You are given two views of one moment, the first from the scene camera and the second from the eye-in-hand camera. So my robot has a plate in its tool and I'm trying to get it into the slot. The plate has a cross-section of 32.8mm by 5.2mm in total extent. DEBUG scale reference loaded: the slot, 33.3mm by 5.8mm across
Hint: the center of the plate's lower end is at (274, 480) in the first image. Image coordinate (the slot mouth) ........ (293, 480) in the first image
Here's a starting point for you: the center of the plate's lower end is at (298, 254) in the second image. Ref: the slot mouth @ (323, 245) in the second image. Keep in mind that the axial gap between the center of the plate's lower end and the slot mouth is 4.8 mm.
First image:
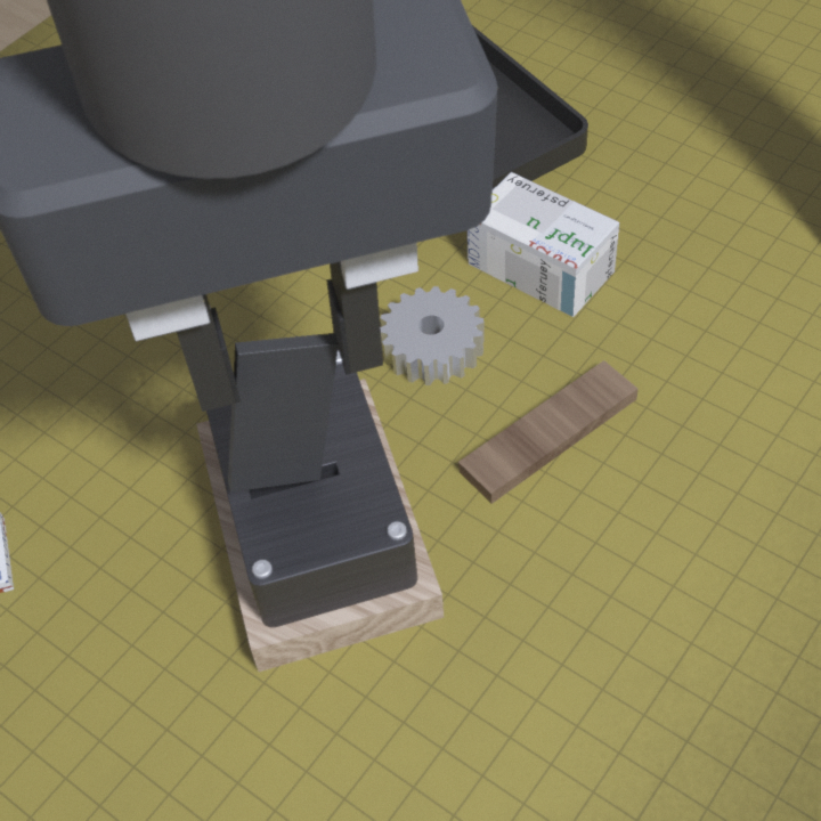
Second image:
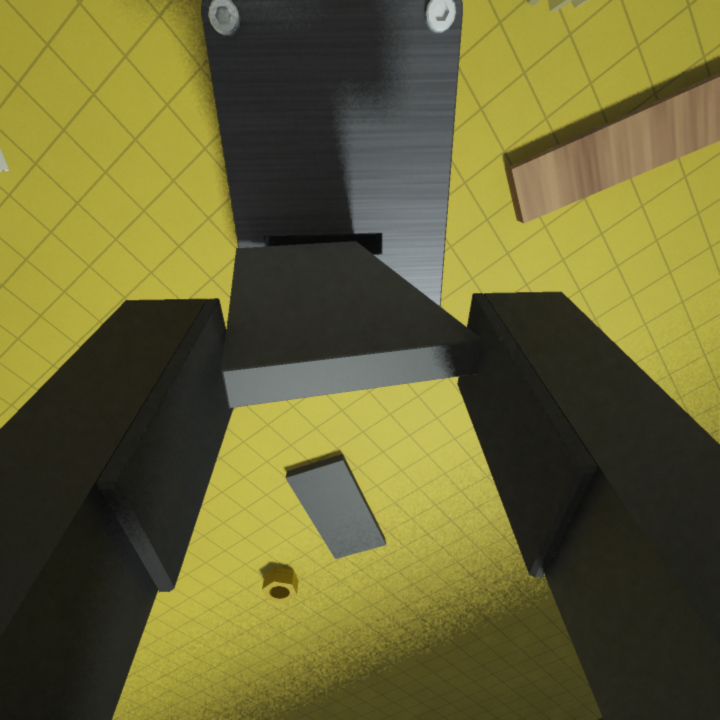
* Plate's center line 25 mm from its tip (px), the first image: (278, 436)
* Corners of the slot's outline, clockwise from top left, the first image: (247, 486), (335, 461), (339, 474), (250, 498)
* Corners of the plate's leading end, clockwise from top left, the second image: (236, 248), (355, 241), (356, 259), (238, 267)
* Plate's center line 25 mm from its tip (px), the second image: (310, 277)
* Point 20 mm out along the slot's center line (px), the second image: (320, 262)
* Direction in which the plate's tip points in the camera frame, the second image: [-0.24, -0.43, 0.87]
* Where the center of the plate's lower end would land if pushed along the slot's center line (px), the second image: (300, 250)
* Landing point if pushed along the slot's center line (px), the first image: (276, 487)

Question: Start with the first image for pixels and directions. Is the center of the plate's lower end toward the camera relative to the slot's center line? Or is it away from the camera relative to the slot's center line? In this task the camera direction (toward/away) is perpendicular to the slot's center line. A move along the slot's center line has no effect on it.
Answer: Toward

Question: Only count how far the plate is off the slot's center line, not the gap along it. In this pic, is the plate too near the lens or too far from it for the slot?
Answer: Too near

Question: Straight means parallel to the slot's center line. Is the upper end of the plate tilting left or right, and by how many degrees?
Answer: Right, 12.0 degrees

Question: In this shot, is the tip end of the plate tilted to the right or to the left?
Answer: It's tilted to the left.

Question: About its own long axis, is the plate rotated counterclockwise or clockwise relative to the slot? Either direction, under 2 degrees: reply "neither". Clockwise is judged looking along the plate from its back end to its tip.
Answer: neither

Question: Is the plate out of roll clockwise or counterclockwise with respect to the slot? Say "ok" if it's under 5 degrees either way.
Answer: ok

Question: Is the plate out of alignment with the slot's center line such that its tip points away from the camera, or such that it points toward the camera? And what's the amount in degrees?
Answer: 1.1 degrees toward

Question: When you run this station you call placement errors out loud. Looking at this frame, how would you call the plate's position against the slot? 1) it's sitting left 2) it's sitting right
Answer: 1

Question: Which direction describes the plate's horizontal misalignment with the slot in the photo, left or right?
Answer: Left

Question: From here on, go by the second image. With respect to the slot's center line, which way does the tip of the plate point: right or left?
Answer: Left

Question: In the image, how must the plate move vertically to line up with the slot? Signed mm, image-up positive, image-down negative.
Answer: +1.4 mm
